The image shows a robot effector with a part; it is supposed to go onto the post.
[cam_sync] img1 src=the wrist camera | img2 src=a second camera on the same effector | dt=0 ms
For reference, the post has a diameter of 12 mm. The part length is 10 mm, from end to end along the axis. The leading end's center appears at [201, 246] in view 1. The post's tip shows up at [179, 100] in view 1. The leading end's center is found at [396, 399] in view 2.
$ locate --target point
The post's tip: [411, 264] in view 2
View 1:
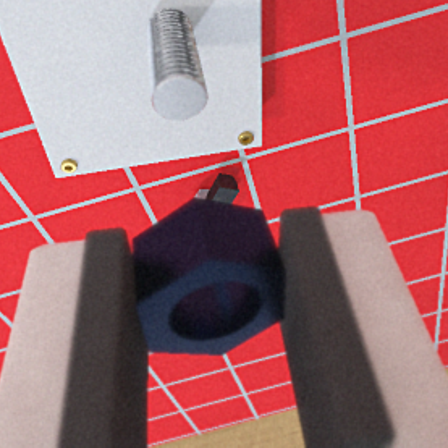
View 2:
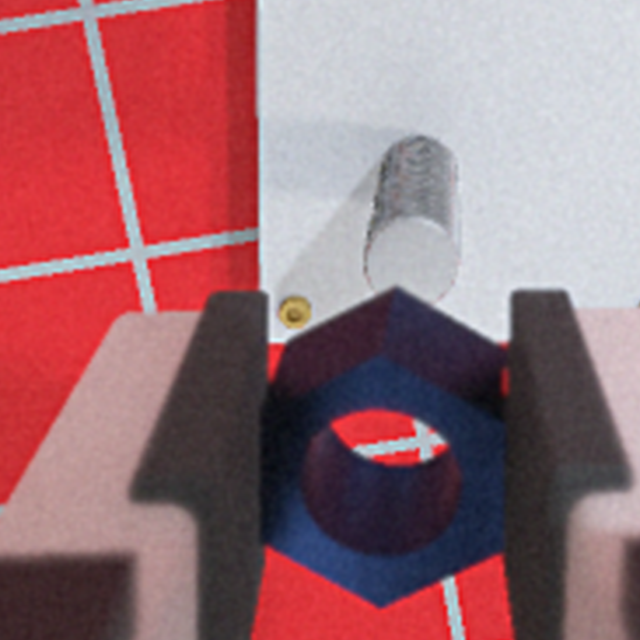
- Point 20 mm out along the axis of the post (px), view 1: [190, 174]
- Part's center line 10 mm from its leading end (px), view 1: [215, 311]
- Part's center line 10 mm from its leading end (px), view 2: [380, 483]
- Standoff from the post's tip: 31.4 mm
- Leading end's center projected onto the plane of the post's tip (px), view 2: [411, 238]
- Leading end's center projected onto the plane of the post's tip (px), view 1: [181, 112]
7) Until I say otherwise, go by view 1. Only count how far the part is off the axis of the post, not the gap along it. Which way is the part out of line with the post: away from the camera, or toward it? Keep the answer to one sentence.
It is out of line away from the camera.
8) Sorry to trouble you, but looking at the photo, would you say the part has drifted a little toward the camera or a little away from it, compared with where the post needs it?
away
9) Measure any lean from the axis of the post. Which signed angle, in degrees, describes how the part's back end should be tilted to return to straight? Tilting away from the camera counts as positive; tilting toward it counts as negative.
+3°
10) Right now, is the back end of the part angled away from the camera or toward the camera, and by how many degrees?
Toward the camera, 3 degrees
